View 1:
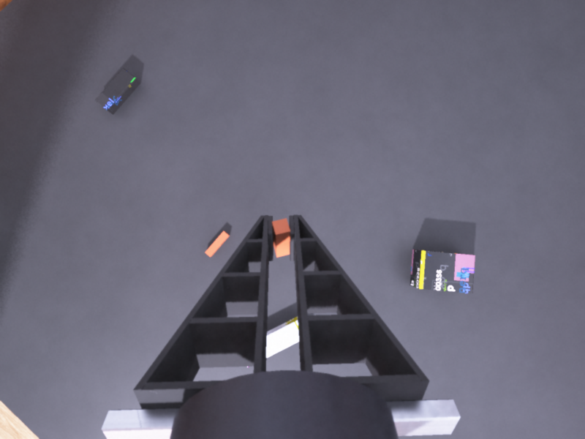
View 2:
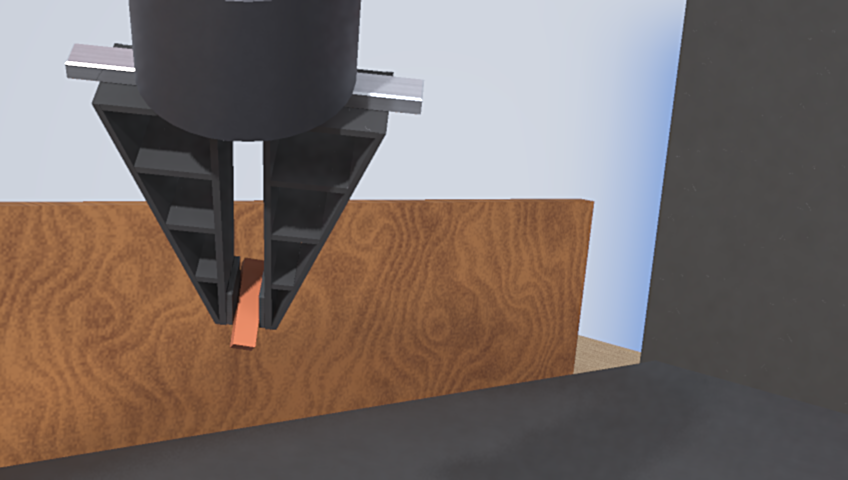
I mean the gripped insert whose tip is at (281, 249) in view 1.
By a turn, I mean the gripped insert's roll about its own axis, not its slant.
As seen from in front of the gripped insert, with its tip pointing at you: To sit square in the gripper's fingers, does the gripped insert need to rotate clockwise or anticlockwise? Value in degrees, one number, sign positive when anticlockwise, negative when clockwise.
14
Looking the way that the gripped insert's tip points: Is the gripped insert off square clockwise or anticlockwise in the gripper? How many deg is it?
Anticlockwise, 14°
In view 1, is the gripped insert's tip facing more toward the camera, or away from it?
Away
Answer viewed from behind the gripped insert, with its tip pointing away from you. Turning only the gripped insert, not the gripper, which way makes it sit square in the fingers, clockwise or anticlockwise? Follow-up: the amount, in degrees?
Clockwise, 14°
